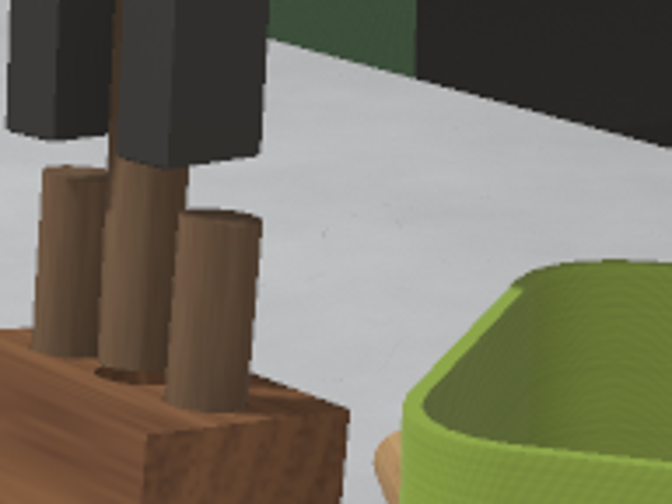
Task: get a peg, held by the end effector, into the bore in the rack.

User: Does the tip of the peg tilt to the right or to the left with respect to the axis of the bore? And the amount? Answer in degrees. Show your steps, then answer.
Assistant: Tip at (137, 364)
30 mm back along its center line: (147, 173)
If it were straight, that would be at (152, 176)
The difference has a component of 4.3 px to the left
At about 6.51 px/mm, that's 4.3 / 6.51 = 0.7 mm
Its tail end leans asin(0.7 / 30) = 1° that way, so its tip points to the right
Answer: 1° right

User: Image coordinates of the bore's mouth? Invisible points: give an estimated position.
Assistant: (136, 374)

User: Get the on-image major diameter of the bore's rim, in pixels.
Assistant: 84

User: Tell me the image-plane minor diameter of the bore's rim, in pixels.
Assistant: 20

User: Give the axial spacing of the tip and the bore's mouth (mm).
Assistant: 1.7

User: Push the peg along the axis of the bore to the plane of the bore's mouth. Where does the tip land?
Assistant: (137, 374)

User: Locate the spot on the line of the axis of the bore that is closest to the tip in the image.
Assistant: (137, 364)
